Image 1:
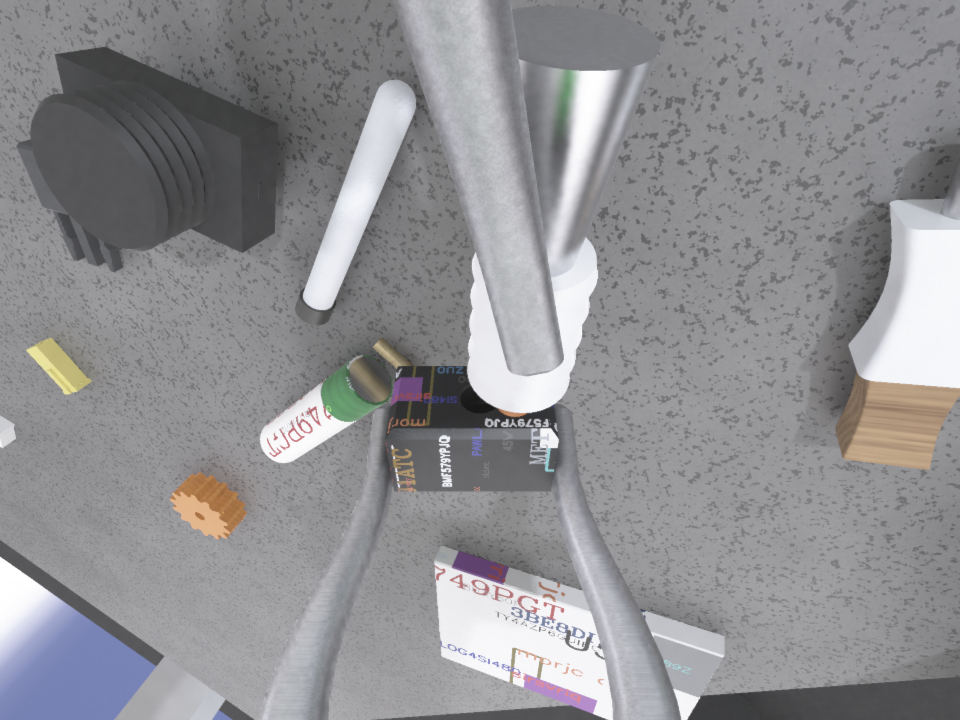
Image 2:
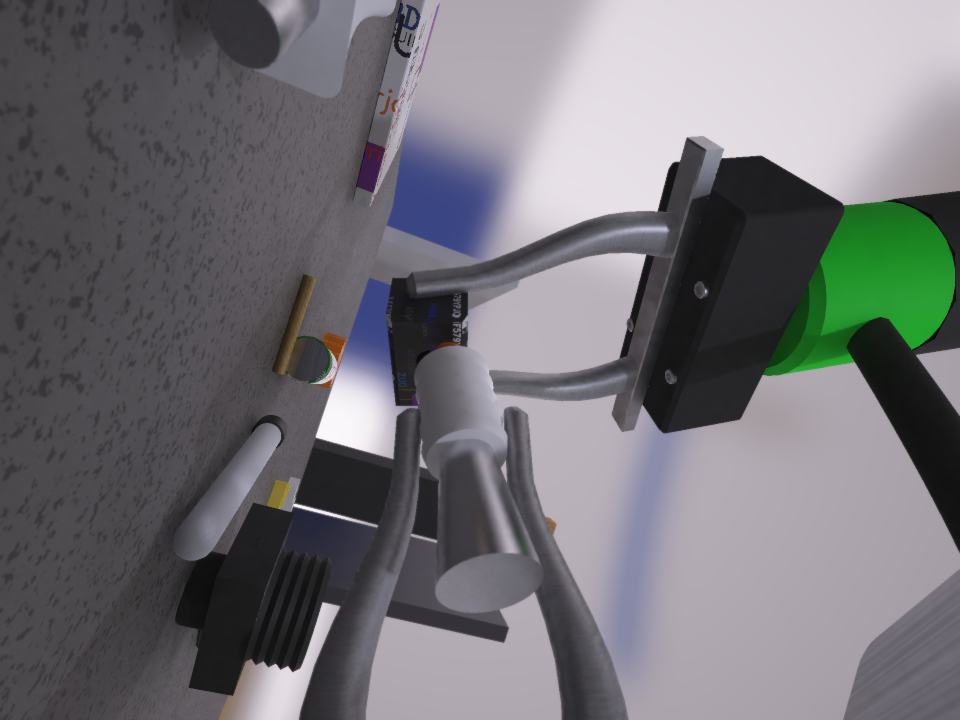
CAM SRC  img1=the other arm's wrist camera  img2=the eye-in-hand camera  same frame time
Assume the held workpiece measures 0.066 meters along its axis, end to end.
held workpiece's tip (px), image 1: (513, 401)
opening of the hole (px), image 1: (480, 397)
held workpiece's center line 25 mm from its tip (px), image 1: (527, 310)
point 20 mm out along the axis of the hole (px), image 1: (480, 322)
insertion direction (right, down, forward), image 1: [0.00, 0.75, 0.66]
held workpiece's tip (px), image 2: (447, 353)
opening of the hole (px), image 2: (431, 362)
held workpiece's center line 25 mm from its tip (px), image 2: (459, 418)
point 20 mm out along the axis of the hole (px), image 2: (427, 414)
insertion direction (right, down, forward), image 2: [-0.02, -0.66, 0.75]
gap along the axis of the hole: 4 mm
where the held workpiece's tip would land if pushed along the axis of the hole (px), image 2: (448, 344)
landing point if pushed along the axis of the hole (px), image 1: (513, 414)

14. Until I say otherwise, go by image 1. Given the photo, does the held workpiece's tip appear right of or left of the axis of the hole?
right

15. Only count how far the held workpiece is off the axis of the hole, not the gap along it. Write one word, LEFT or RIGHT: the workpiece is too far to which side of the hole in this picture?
RIGHT

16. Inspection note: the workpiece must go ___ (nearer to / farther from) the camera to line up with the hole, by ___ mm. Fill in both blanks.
Farther from, 4 mm

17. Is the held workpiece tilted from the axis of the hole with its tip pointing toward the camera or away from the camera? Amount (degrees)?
7° away

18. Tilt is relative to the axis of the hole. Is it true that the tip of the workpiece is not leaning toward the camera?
Yes

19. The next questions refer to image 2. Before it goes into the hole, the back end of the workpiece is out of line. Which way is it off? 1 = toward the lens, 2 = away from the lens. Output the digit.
1

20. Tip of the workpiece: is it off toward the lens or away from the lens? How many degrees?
Away from the lens, 3°
